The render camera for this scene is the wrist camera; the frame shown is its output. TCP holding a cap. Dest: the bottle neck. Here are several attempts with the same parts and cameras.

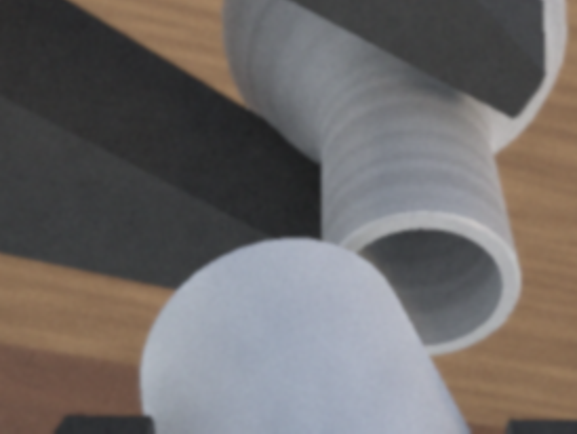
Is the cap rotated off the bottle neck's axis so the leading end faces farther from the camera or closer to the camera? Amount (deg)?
13° farther
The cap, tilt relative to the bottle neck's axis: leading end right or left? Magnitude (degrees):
15° left
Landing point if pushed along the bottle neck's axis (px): (279, 309)

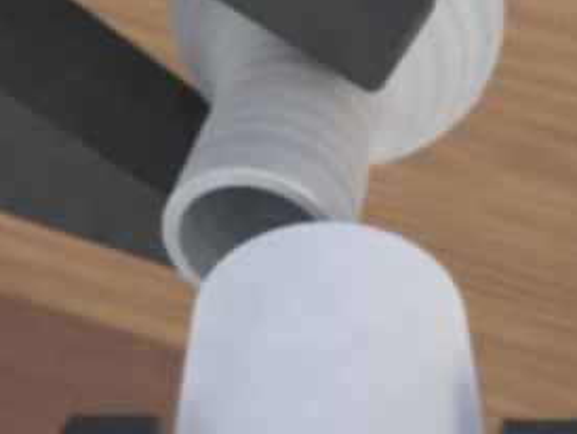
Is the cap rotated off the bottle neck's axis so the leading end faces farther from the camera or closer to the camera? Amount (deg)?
3° farther
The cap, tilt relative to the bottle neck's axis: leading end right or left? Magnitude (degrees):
10° left
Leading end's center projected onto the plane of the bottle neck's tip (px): (341, 269)

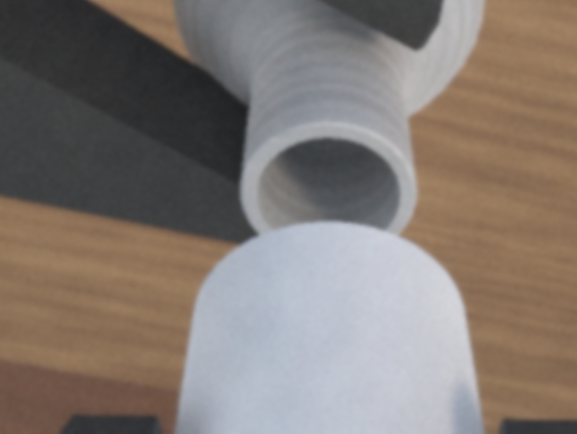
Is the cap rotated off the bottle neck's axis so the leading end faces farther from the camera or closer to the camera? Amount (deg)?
0°
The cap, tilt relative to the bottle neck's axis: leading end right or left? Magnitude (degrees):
0°
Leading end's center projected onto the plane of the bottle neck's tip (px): (328, 196)

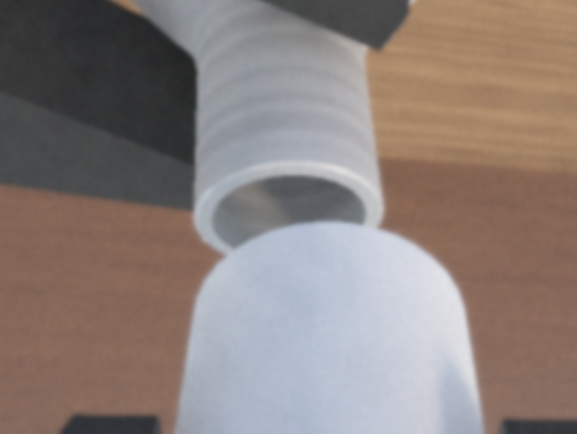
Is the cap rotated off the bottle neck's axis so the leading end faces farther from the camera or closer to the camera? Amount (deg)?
18° farther
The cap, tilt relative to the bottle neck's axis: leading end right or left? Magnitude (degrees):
4° right
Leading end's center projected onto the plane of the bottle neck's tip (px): (320, 214)

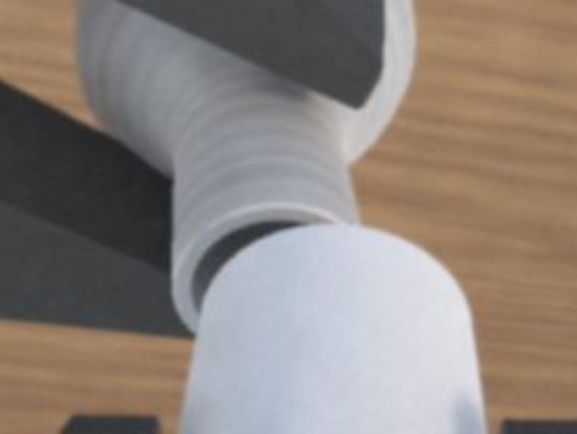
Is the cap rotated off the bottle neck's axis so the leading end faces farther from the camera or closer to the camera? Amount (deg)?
2° farther
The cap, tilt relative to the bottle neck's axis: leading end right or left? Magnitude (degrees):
9° right
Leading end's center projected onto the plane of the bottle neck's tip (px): (327, 290)

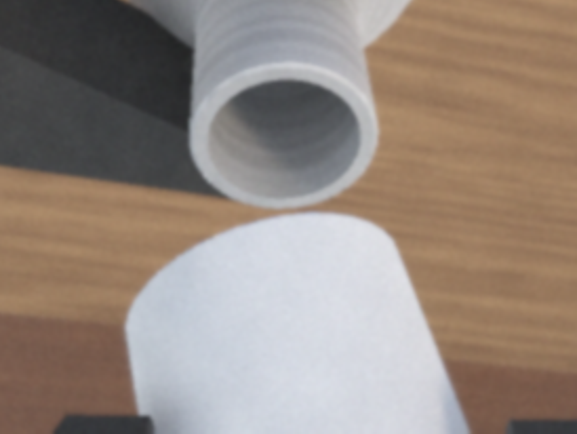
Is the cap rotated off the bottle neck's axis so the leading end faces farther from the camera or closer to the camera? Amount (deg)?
12° closer
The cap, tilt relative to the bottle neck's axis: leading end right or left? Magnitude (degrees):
12° left
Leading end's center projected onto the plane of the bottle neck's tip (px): (262, 173)
